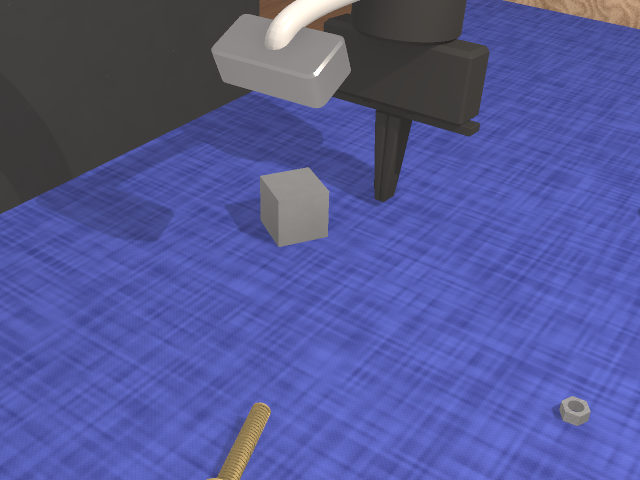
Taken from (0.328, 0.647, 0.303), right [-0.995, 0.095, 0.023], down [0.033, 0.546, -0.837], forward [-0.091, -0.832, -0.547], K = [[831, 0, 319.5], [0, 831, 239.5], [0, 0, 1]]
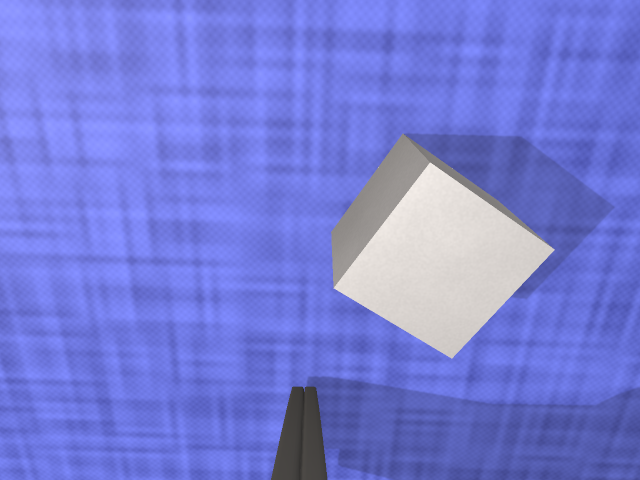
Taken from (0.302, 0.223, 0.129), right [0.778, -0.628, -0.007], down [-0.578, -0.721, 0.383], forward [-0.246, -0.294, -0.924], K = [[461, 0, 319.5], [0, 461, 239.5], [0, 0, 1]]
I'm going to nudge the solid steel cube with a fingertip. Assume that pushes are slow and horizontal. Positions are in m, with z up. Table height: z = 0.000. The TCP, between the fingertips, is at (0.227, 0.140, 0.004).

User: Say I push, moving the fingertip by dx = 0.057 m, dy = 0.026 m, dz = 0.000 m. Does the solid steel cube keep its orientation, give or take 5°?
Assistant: Yes
